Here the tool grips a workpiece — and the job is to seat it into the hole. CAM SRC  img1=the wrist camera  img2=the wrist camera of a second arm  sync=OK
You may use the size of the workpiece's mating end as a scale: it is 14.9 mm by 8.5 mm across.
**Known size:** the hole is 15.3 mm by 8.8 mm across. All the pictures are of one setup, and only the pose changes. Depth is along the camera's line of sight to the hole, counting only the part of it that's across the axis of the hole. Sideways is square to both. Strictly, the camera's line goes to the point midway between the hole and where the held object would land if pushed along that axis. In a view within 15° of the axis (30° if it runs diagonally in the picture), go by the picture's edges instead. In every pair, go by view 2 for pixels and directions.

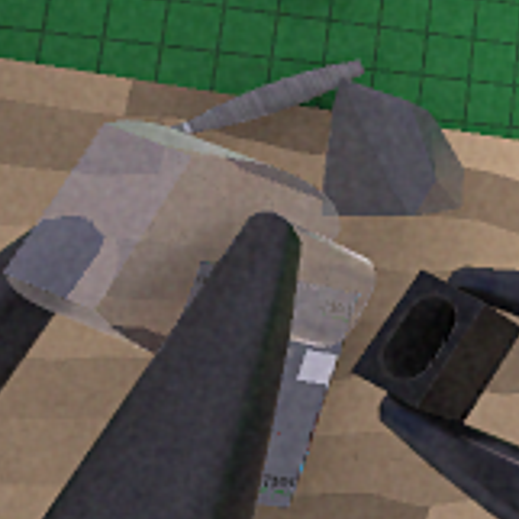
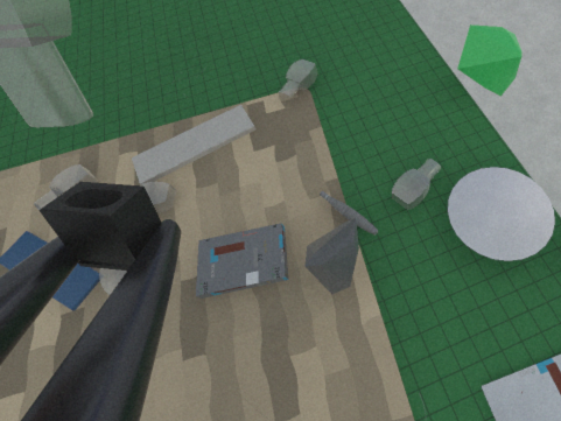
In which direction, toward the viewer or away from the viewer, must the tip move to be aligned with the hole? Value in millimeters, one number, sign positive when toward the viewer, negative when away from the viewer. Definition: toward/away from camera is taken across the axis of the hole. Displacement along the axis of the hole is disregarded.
2.7
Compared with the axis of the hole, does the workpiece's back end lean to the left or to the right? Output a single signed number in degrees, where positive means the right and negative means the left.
-1.9
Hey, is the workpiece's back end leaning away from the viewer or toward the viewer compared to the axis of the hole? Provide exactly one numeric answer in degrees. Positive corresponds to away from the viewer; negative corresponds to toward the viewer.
2.1

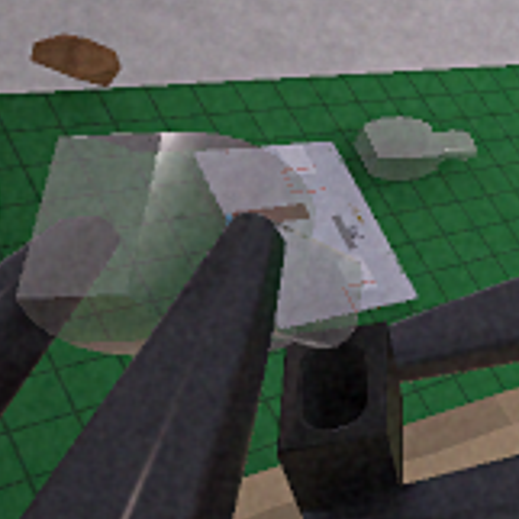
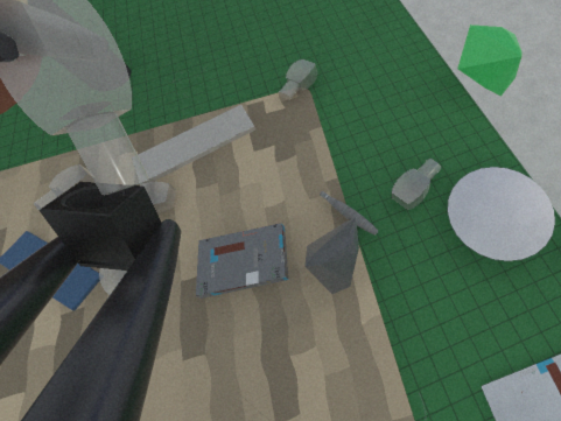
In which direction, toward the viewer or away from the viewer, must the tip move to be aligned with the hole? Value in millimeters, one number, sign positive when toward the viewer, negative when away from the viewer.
-9.3
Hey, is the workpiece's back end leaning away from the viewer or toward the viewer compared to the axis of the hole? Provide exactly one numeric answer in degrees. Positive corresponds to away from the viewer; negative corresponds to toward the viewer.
29.6

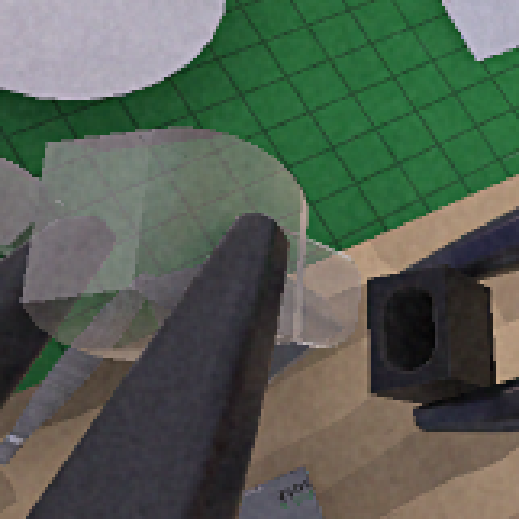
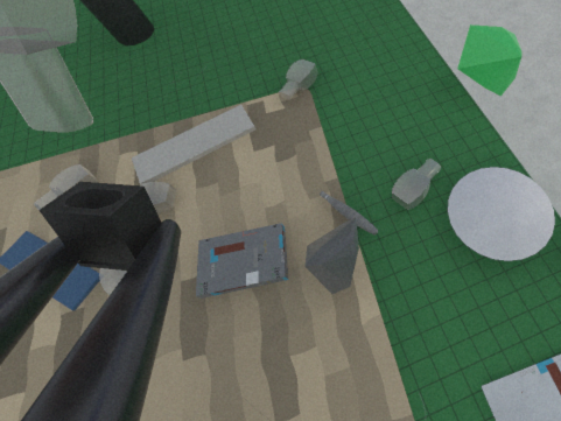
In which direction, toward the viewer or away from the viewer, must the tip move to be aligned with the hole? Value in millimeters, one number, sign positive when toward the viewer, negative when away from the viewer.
0.5
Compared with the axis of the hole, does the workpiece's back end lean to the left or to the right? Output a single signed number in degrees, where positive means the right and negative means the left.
0.0
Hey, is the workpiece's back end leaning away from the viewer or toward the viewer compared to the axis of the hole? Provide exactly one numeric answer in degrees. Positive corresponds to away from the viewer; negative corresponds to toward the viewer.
0.0

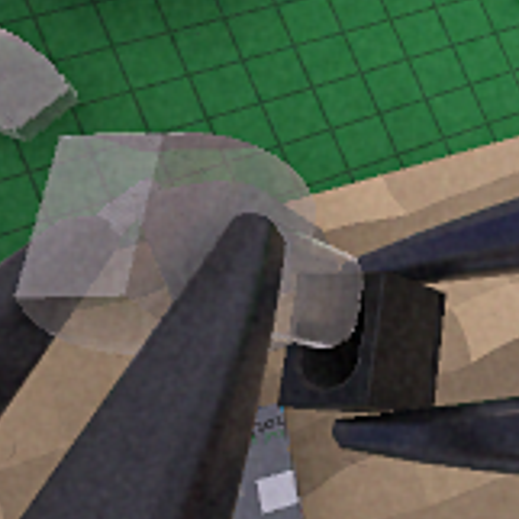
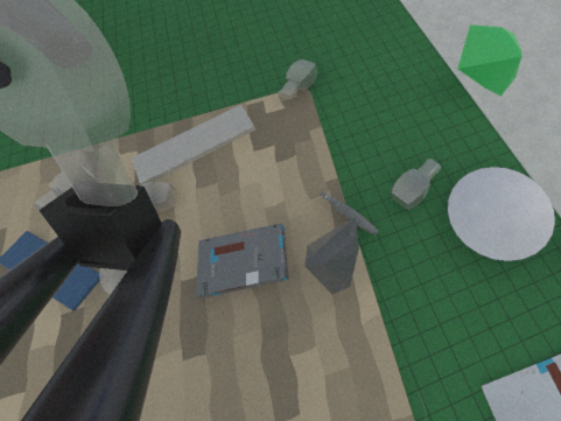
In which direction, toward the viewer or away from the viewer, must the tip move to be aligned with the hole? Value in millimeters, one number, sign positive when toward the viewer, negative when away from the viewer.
-4.4
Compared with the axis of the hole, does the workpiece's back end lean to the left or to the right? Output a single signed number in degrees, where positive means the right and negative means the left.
0.5
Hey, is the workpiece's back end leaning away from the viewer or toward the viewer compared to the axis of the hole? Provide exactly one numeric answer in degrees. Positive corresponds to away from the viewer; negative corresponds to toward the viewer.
-2.4

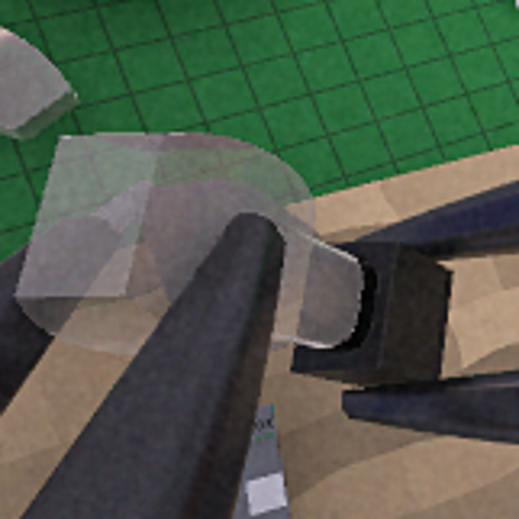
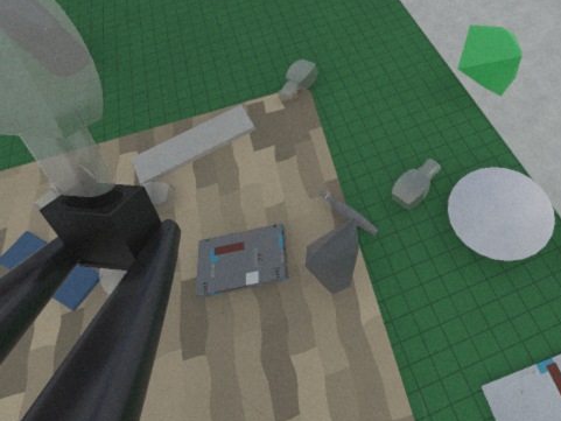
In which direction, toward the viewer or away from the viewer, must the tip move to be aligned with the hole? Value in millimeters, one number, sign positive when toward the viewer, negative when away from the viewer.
0.0
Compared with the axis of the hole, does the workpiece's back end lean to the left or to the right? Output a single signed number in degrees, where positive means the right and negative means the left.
0.0
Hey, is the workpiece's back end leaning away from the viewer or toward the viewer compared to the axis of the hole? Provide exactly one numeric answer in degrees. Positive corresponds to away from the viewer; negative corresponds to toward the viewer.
0.0
